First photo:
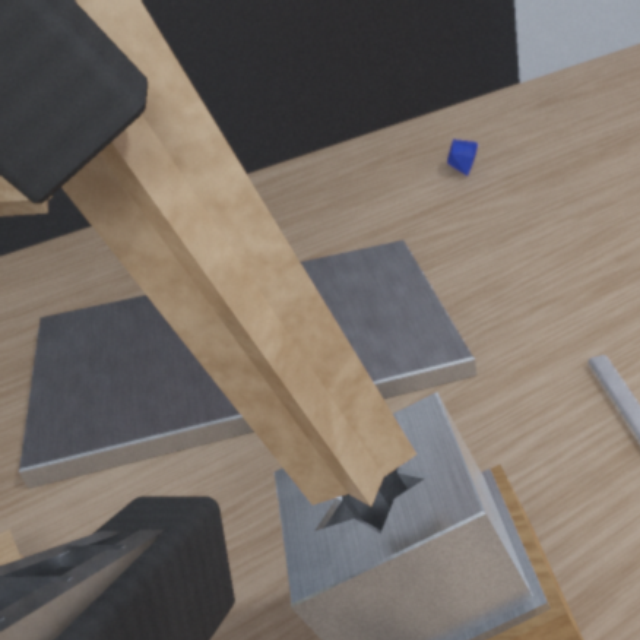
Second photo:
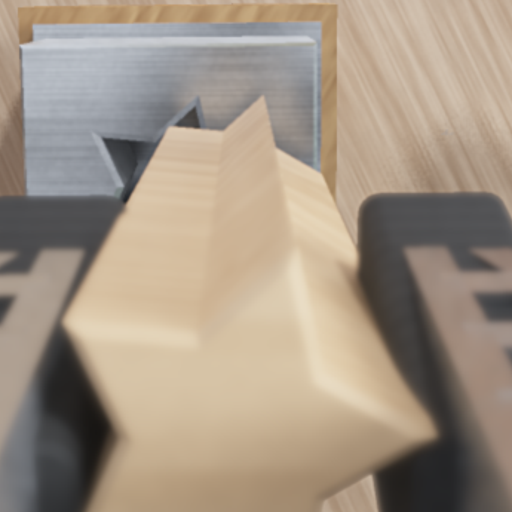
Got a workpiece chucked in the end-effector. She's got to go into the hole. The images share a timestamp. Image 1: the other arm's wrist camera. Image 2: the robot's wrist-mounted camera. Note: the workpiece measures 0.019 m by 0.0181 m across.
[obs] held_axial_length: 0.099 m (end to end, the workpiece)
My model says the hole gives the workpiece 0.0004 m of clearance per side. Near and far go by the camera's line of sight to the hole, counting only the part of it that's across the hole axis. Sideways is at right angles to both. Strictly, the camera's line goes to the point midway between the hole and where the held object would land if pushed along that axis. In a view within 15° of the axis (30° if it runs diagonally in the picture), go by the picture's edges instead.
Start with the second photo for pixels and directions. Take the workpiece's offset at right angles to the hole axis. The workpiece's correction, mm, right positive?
-9 mm
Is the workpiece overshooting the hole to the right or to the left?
right
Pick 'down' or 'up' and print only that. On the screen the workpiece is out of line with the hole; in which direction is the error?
up
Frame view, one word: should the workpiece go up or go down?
down
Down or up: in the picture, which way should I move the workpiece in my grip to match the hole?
down
